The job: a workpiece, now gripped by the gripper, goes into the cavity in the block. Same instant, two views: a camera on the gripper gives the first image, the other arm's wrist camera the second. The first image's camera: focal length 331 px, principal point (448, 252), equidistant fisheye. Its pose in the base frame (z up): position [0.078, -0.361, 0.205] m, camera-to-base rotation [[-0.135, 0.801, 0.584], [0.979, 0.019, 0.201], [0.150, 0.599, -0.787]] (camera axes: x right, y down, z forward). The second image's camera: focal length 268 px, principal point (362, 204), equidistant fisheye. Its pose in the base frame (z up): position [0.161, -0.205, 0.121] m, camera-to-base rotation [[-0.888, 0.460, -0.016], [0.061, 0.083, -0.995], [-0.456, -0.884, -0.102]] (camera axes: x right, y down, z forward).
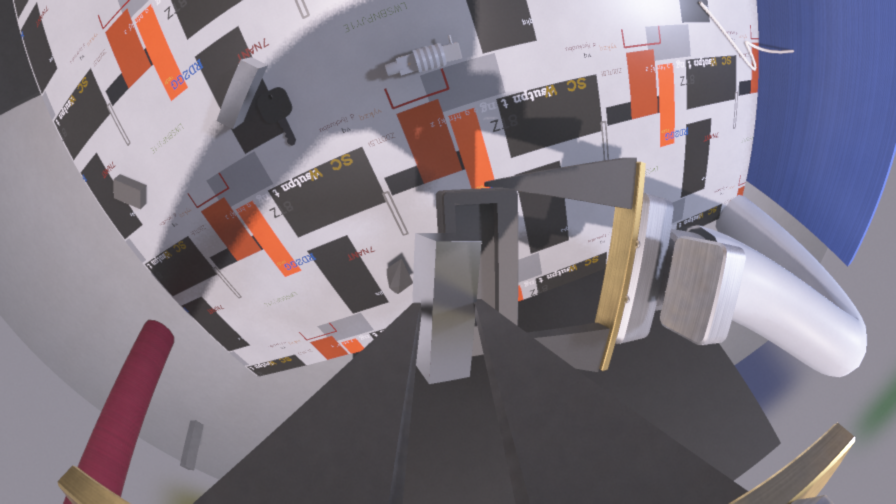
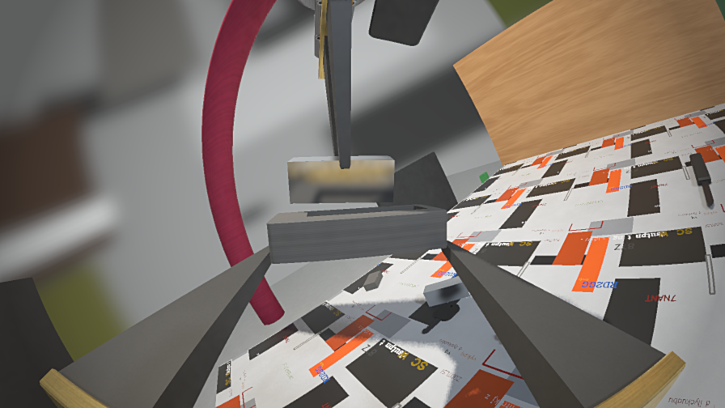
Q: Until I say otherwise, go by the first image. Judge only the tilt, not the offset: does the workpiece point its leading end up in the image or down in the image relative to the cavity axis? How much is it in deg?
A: 1° down
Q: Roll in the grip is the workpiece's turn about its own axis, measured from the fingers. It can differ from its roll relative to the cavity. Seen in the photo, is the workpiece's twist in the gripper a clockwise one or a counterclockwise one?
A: It's a clockwise twist.
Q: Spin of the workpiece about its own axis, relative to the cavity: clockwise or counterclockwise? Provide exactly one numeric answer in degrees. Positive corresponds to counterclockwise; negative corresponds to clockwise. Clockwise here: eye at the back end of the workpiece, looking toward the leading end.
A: -7
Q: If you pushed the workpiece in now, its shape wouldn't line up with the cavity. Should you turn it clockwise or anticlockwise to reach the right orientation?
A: Turn it anticlockwise.
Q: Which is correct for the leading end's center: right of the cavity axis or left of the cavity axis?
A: Left
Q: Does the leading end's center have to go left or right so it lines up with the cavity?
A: Right
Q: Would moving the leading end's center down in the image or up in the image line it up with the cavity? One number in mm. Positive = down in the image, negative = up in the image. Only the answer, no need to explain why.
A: -9.6
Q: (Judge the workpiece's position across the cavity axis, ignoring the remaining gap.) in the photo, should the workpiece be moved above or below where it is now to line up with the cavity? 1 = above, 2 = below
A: 1
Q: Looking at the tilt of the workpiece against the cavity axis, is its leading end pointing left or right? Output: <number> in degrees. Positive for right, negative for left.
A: -13
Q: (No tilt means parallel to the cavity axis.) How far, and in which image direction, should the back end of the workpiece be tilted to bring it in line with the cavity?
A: 13° to the left
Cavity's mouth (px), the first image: (478, 268)
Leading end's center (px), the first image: (432, 297)
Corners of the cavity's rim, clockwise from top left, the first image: (454, 205), (497, 202), (498, 322), (460, 328)
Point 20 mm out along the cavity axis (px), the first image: (494, 282)
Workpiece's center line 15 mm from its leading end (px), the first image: (447, 310)
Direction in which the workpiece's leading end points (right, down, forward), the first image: [-0.41, -0.18, 0.90]
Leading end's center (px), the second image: (341, 198)
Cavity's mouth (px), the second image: (366, 210)
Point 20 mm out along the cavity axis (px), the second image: (364, 165)
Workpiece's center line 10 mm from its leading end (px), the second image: (341, 179)
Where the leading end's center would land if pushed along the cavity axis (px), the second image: (342, 207)
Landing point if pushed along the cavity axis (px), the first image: (430, 293)
